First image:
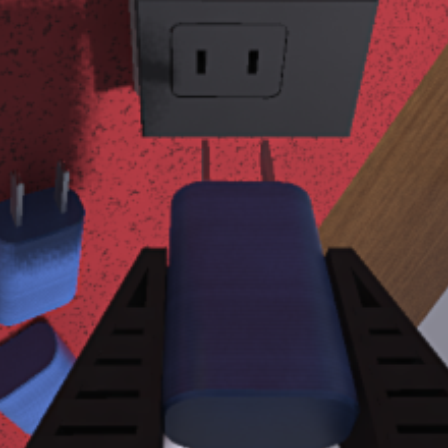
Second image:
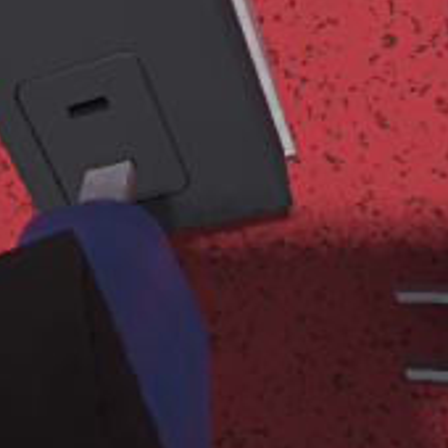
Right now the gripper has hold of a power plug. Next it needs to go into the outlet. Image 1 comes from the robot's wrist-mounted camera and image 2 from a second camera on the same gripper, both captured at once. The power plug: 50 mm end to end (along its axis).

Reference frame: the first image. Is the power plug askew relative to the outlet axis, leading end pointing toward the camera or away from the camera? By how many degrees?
Toward, 1°
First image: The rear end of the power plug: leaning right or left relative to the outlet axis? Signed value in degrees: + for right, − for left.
-1
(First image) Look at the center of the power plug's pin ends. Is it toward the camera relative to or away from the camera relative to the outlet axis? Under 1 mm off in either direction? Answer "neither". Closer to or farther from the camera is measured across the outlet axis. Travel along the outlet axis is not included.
Away
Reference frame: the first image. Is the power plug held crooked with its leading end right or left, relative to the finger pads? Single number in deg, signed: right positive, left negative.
1
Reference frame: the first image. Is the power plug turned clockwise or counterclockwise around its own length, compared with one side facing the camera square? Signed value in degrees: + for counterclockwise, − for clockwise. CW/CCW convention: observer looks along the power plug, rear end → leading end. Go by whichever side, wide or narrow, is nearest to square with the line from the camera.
-7
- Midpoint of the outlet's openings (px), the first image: (227, 62)
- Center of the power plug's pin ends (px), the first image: (234, 148)
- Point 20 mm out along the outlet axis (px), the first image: (233, 117)
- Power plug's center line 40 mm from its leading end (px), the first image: (252, 347)
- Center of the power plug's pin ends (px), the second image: (127, 206)
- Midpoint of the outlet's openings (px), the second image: (102, 139)
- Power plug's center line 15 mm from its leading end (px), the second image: (114, 286)
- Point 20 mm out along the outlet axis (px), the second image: (81, 213)
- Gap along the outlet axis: 21.6 mm
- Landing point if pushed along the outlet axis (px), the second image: (143, 125)
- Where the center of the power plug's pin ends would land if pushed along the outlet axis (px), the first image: (227, 86)
